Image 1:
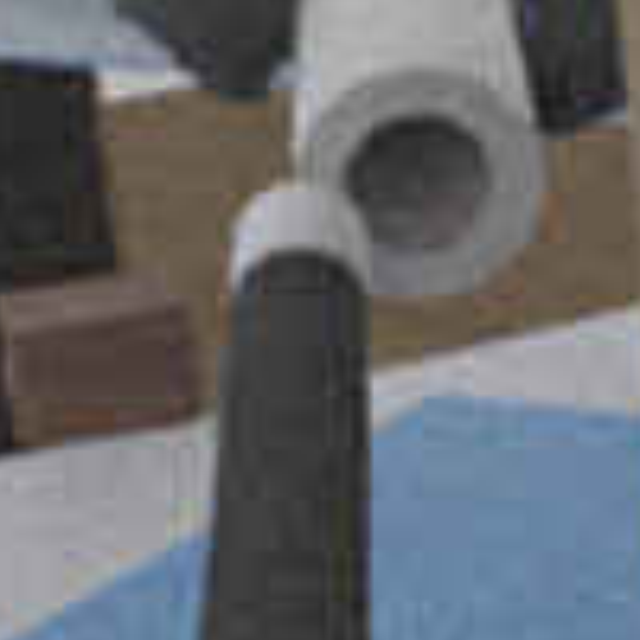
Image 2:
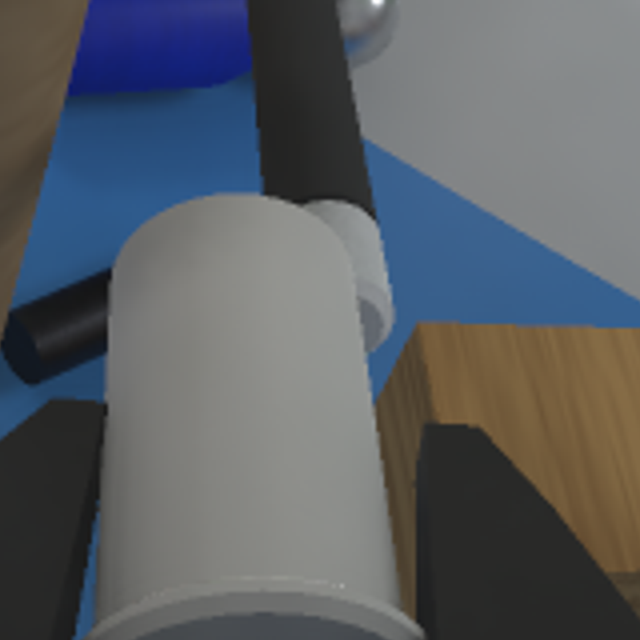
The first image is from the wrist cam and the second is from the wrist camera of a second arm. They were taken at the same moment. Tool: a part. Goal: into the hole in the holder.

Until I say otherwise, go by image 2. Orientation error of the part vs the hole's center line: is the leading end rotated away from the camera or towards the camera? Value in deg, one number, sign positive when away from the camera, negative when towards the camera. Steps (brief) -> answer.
Leading end at (335, 329)
30 mm back along its center line: (307, 119)
If it were straight, that would be at (306, 115)
The difference has a component of 4.7 px away from the camera
At about 8.56 px/mm, that's 4.7 / 8.56 = 0.5 mm
Its tail end leans asin(0.5 / 30) = 1° that way, so its leading end points towards the camera
Final answer: -1
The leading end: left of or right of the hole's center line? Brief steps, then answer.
Leading end at (335, 329), hole at (232, 287)
Gap along the axis ≈ 0.2 mm
Pushed straight in, it lands at (335, 330)
Its miss has a component of 98.7 px right
Scale that way ≈ 13.03 px/mm
Offset = 98.7 / 13.03 = 7.6 mm
Final answer: right
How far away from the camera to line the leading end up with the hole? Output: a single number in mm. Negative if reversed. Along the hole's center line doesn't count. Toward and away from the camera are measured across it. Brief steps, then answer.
Image 2: leading end at (335, 329), hole at (232, 287)
Image 1: leading end at (301, 237), hole at (418, 185)
Let g be the gap along the axis, d the offset away from image 2's camera, and s the offset to the right in image 2
s ≈ 7.6 mm
In image 2 it looks -3.8 mm out along the axis: 0.66 g - 0.75 d + 0.04 s = -3.8
In image 1 it looks 3.0 mm out along the axis: 0.39 g + 0.88 d - 0.27 s = 3.0
Solving: g = 0.2 mm, d = 5.7 mm
Final answer: -5.7
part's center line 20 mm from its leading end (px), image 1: (297, 363)
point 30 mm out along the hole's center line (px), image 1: (433, 372)
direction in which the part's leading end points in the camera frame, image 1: [0.11, -0.35, 0.93]
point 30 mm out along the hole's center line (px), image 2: (221, 74)
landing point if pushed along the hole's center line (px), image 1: (302, 236)
